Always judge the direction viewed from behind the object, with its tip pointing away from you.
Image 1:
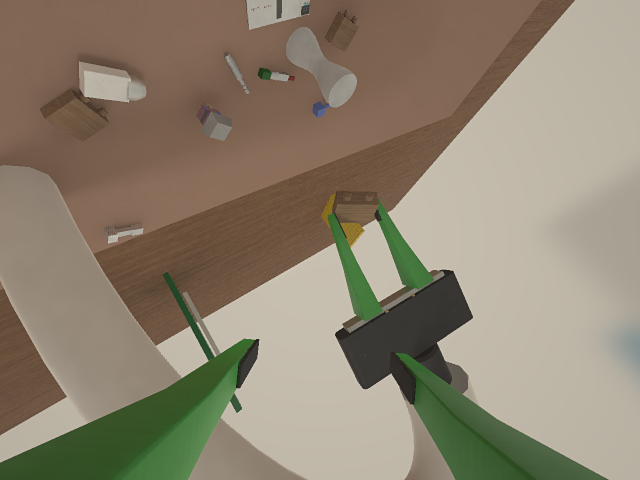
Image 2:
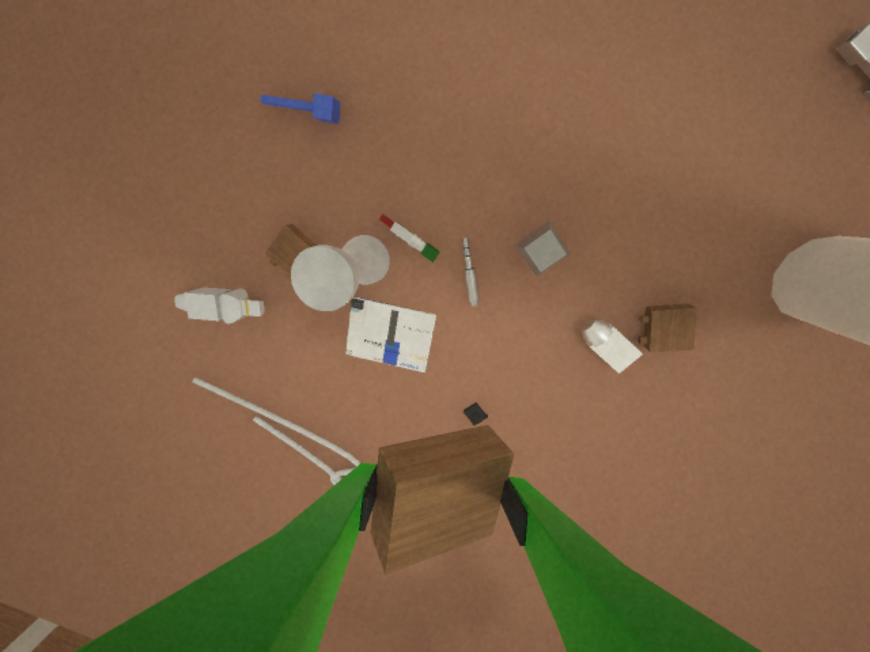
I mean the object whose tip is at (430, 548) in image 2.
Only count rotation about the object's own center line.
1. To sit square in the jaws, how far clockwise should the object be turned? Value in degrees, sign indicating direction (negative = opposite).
+28
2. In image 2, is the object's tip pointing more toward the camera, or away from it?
Away
